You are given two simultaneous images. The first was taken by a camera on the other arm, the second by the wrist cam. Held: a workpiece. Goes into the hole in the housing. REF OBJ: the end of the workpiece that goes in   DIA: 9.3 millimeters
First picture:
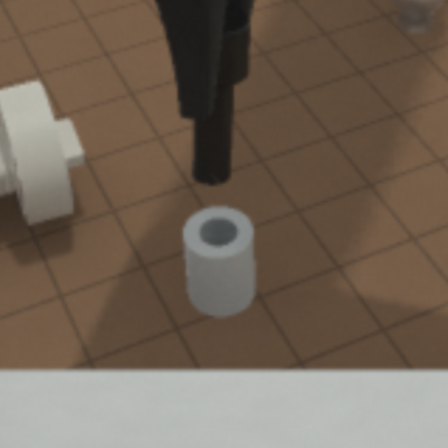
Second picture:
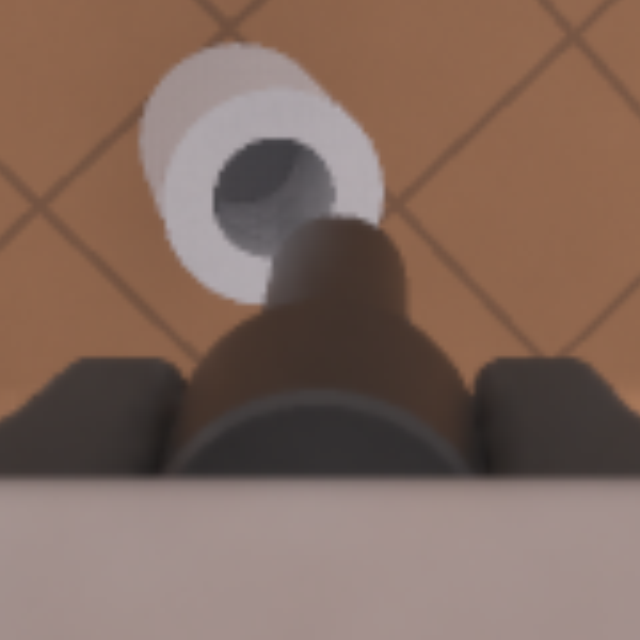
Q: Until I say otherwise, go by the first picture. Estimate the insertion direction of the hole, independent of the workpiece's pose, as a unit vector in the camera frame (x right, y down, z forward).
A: [0.04, 0.78, 0.62]
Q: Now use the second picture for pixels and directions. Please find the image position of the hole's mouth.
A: (274, 198)
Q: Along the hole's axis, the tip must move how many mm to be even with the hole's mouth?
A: 20.5 mm
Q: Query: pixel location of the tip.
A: (338, 281)
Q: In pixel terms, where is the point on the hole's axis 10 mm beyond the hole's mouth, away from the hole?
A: (296, 231)
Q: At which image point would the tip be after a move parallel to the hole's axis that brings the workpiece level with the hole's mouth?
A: (287, 204)
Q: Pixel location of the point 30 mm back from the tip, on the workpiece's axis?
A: (325, 461)
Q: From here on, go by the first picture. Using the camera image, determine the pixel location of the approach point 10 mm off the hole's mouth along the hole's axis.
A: (216, 203)
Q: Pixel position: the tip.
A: (211, 175)
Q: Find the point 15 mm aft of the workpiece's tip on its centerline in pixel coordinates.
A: (213, 120)
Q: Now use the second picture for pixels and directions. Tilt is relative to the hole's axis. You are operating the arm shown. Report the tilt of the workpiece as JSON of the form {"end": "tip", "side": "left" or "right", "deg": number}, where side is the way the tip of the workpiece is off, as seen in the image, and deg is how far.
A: {"end": "tip", "side": "right", "deg": 13}
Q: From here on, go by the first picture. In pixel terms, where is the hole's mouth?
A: (218, 231)
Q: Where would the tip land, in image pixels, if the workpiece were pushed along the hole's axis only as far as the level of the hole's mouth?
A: (214, 234)
